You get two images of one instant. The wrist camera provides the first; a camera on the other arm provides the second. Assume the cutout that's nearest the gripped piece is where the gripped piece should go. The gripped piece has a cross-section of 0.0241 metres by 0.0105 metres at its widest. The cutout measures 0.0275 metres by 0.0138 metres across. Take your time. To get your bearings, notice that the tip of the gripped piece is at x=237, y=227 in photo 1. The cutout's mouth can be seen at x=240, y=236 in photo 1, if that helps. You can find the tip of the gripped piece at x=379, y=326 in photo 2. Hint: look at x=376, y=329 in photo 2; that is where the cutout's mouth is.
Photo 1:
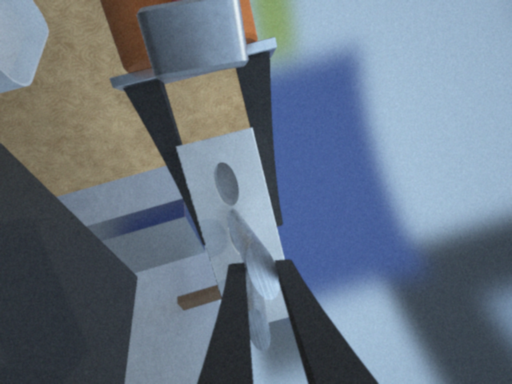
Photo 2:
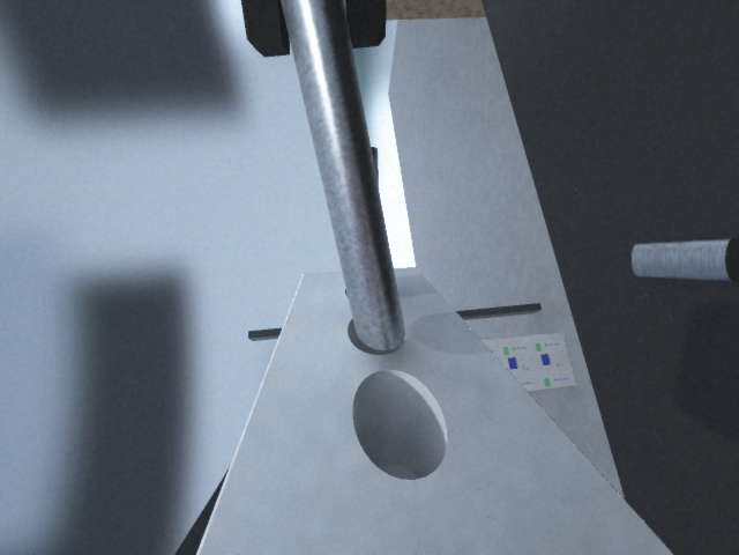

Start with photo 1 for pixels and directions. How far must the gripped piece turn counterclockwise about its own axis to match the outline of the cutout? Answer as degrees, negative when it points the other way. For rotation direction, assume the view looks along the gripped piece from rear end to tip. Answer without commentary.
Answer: -5
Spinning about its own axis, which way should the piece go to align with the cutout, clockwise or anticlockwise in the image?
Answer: It should go clockwise.
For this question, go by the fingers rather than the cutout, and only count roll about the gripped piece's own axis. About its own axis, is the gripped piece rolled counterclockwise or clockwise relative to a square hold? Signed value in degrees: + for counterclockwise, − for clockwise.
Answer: +16
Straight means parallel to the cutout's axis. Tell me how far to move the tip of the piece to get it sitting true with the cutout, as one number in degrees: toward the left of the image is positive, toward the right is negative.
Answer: -9°
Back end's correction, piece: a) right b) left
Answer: b
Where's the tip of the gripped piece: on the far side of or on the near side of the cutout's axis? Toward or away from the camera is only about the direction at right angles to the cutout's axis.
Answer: Near side
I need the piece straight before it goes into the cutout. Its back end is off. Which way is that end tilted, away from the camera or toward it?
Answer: Toward the camera.
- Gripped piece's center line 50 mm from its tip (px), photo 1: x=254, y=256
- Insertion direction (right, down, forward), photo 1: [-0.06, -0.17, 0.98]
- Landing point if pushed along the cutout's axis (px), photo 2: x=379, y=342
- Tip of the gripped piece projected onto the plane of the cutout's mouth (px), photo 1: x=237, y=225
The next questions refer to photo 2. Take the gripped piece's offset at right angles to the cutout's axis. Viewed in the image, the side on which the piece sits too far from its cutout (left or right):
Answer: Right
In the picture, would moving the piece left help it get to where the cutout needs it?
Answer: Yes
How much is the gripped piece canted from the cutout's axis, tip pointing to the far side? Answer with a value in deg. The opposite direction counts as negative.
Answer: +1
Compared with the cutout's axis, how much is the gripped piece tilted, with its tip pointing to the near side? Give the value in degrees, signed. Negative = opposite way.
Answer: -1
